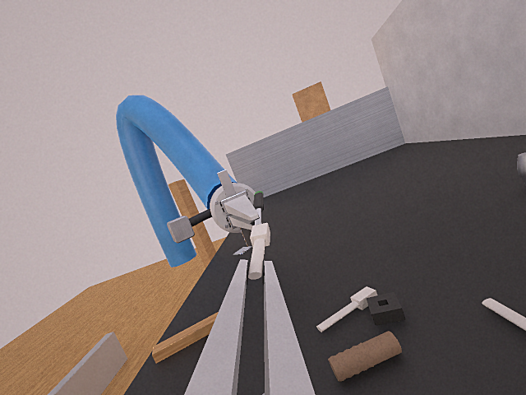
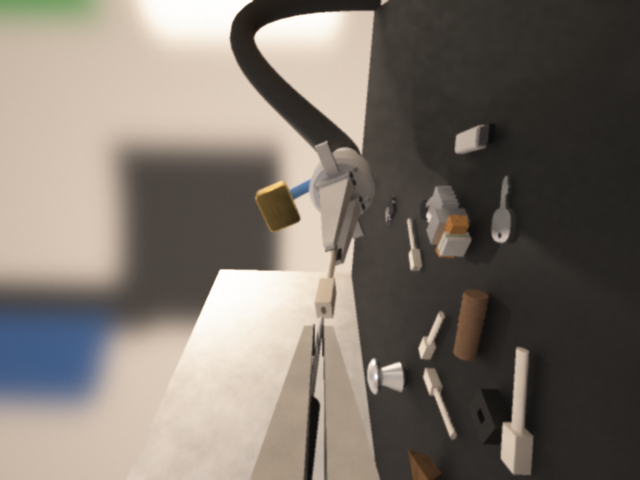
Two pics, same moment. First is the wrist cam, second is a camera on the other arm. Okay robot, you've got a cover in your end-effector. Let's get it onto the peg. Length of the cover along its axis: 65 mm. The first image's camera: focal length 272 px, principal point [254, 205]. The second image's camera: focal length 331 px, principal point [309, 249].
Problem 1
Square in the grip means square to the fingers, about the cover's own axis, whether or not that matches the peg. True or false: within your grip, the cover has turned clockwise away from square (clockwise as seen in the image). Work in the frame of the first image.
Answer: False
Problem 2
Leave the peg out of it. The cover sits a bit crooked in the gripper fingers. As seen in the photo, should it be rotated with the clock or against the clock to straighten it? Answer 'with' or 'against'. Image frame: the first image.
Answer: with
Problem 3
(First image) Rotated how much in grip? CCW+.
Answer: +17°
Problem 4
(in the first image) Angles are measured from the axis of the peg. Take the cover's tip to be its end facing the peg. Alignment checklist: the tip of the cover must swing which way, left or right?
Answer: left
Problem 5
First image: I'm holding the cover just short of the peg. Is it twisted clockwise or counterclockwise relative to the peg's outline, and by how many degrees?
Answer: Clockwise, 6 degrees.
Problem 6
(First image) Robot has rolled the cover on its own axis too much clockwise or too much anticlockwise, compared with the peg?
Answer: clockwise
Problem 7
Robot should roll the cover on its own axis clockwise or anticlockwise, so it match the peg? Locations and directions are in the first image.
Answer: anticlockwise
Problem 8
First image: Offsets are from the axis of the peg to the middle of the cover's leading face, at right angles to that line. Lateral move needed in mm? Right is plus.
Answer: -3.2 mm
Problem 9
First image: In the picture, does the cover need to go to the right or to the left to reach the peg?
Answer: It needs to go to the left.
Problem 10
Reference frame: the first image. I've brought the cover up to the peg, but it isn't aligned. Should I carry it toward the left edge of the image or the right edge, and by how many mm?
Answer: The left edge, 3.2 mm
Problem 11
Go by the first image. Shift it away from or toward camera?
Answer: Away
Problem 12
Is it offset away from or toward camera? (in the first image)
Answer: Toward
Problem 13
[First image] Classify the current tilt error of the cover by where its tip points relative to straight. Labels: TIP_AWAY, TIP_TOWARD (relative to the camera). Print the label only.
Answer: TIP_TOWARD
